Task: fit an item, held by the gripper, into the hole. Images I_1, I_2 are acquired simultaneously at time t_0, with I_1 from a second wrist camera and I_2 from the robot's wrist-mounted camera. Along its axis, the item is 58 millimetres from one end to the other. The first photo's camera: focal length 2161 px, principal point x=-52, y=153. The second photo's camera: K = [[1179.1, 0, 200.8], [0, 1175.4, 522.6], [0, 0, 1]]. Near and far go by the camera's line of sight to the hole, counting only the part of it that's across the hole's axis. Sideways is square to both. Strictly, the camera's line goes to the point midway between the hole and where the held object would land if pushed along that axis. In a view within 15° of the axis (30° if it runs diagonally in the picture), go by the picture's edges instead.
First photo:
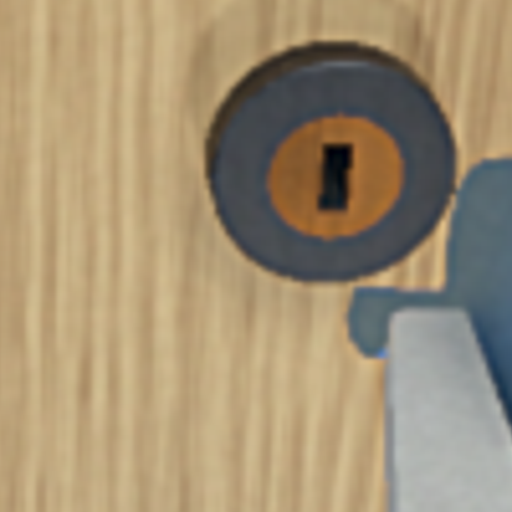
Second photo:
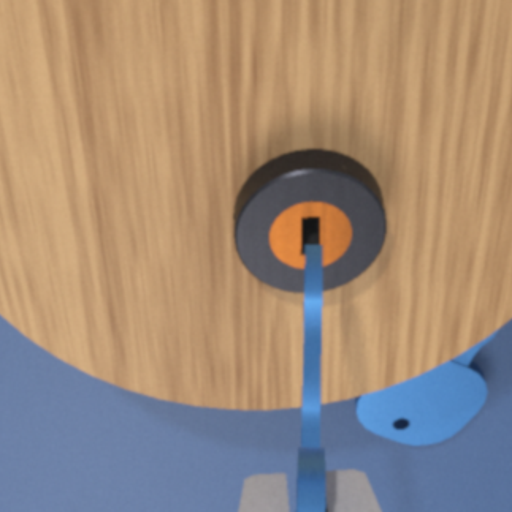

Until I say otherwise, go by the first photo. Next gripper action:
Tilt the item's tail end 14 degrees left and 24 degrees away from the camera, pivoting on its tip. Shift the item 2.9 mm right and 8.0 mm towards the camera. Then guide it straight in.
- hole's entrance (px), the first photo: x=335, y=177
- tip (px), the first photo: x=360, y=324
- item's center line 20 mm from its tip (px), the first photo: x=424, y=332
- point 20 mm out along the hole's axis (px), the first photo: x=376, y=274
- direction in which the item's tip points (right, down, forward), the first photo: [-0.08, 0.05, 1.00]
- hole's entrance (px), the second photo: x=310, y=236
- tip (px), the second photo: x=313, y=247
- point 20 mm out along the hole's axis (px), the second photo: x=318, y=321
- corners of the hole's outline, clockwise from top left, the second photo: x=300, y=217, x=320, y=215, x=319, y=254, x=300, y=255
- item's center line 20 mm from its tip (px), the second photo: x=311, y=380
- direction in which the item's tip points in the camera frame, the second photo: [0.03, -0.98, 0.20]
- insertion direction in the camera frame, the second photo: [0.00, -0.78, 0.63]
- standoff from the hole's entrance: 13.7 mm
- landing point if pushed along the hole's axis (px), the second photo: x=308, y=190
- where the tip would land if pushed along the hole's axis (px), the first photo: x=333, y=255
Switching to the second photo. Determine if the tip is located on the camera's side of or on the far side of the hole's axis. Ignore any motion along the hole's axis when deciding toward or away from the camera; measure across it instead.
camera's side
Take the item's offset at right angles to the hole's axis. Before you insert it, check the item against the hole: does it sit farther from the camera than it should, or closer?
Closer
